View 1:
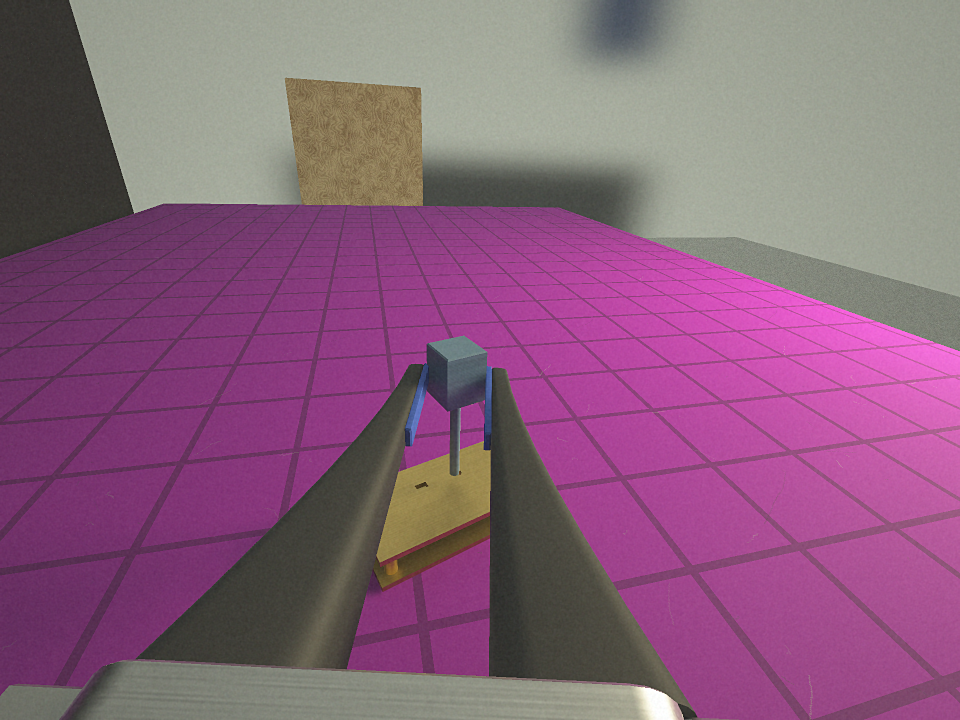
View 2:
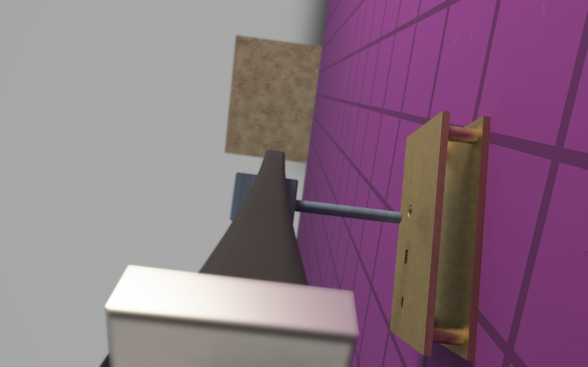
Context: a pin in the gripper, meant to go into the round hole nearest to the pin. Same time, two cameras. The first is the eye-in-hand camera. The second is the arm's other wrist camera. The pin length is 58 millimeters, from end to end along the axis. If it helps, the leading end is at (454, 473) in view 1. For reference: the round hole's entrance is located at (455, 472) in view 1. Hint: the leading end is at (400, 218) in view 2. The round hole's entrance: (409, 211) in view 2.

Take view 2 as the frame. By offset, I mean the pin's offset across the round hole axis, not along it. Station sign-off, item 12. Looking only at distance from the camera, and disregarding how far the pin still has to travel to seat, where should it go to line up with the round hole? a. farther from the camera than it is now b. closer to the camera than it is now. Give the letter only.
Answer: a
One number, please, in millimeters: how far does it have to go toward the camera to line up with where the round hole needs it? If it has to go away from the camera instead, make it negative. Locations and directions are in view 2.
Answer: -4.5 mm
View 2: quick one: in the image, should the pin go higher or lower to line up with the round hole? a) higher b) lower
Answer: a
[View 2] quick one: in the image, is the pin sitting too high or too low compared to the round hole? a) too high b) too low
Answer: b
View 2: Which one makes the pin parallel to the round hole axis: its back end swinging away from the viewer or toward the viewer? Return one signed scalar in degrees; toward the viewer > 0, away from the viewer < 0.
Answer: 0
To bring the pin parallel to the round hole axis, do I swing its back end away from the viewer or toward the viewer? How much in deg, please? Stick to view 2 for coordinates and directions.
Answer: 0 degrees
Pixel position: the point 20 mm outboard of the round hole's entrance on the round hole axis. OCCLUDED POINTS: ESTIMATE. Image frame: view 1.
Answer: (456, 435)
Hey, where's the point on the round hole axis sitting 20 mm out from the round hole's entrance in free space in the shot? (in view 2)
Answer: (355, 204)
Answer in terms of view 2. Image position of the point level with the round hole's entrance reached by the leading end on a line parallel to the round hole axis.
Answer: (412, 219)
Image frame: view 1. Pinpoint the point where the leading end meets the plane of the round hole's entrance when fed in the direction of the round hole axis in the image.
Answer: (454, 481)
